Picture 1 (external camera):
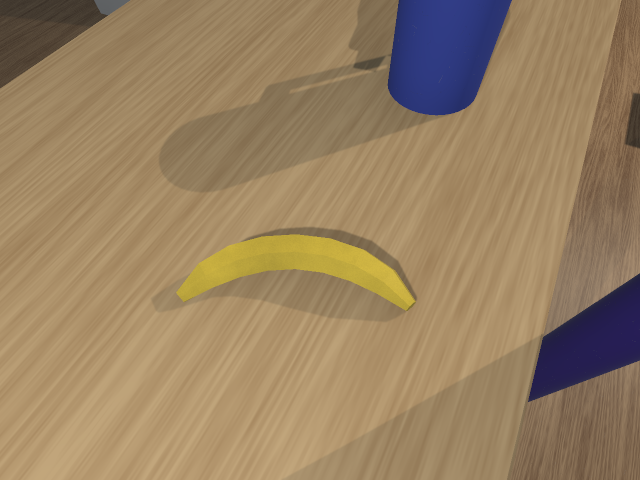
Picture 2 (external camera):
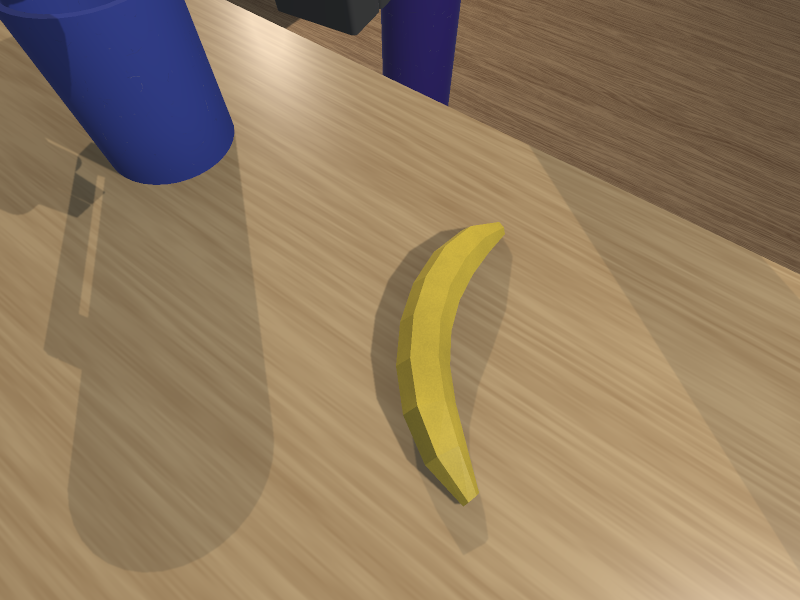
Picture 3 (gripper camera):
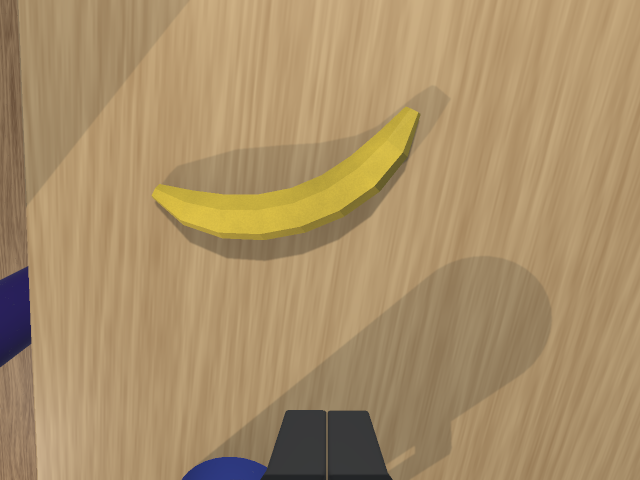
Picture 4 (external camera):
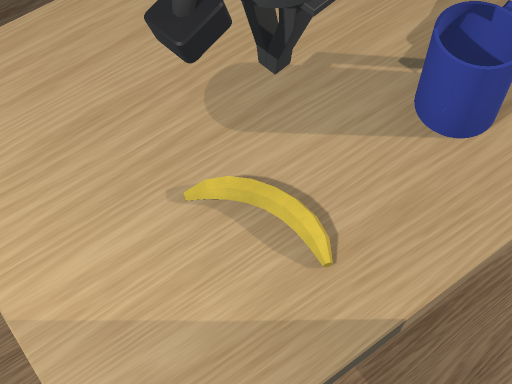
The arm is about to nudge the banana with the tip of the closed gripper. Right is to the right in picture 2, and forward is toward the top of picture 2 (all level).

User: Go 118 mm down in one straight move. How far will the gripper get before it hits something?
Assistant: All the way
